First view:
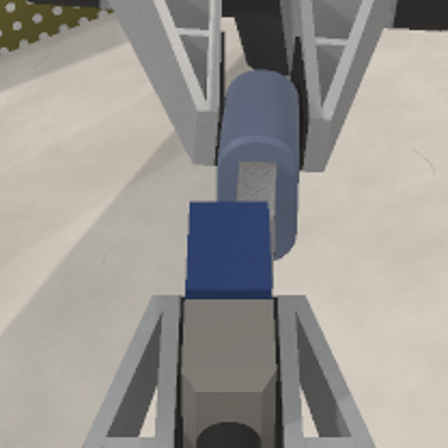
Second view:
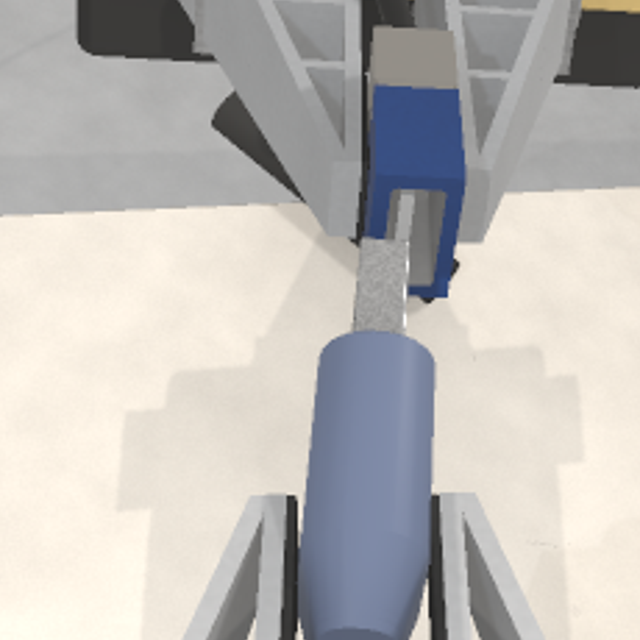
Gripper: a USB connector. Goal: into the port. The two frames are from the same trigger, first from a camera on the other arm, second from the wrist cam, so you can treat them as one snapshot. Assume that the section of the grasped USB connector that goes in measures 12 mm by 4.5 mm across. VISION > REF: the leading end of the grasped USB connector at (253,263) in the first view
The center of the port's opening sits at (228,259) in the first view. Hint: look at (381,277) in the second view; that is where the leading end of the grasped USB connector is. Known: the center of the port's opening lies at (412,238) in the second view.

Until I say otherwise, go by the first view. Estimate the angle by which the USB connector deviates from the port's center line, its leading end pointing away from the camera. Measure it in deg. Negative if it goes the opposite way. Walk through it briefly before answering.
Leading end at (253,263)
30 mm back along its center line: (261,130)
If it were straight, that would be at (249,109)
The difference has a component of 20.0 px away from the camera
At about 6.02 px/mm, that's 20.0 / 6.02 = 3.3 mm
Its tail end leans asin(3.3 / 30) = 6° that way, so its leading end points towards the camera
=> -6

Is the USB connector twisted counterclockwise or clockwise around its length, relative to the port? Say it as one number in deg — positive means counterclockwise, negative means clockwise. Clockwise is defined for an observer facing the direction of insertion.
1

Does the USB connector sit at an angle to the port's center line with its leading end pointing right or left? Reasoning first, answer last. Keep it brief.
Leading end at (253,263)
30 mm back along its center line: (261,130)
If it were straight, that would be at (249,109)
The difference has a component of 11.7 px right
At about 7.27 px/mm, that's 11.7 / 7.27 = 1.6 mm
Its tail end leans asin(1.6 / 30) = 3° that way, so its leading end points left
=> left

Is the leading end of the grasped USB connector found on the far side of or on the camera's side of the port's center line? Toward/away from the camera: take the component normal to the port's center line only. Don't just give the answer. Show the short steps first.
The first view: leading end at (253,263), port at (228,259)
The second view: leading end at (381,277), port at (412,238)
Let g be the gap along the axis, d the offset away from the first view's camera, and s the offset to the right in the first view
s ≈ 2.8 mm
In the first view it looks -0.4 mm out along the axis: 0.67 g - 0.74 d + 0.01 s = -0.4
In the second view it looks 3.6 mm out along the axis: 0.71 g + 0.7 d - 0.1 s = 3.6
Solving: g = 2.6 mm, d = 2.9 mm
=> far side

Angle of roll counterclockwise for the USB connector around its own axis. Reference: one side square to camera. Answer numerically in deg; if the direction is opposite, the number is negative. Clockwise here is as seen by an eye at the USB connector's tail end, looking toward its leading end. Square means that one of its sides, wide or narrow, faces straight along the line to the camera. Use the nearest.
-2

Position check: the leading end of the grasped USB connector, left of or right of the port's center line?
right

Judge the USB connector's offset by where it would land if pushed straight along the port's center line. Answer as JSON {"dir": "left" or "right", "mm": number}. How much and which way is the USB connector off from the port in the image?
{"dir": "right", "mm": 2.8}

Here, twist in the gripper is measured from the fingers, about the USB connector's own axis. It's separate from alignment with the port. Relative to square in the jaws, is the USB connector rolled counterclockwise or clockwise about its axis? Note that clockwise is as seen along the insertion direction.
clockwise
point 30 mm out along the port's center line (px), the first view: (228,103)
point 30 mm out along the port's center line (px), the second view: (423,512)
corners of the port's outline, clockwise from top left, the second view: (391,188), (447,191), (432,286), (379,283)
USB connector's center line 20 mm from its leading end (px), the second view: (368,468)
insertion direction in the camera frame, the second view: [-0.01, -0.60, 0.80]
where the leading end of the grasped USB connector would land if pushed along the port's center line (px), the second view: (380,258)
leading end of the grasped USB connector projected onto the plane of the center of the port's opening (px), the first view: (254,279)

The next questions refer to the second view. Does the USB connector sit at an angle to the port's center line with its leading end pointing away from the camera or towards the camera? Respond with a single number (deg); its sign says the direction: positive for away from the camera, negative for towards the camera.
-6

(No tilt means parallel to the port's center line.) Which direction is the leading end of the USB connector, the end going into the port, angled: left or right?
right

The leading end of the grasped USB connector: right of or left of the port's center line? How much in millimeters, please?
3.1 mm left

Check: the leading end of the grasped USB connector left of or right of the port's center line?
left
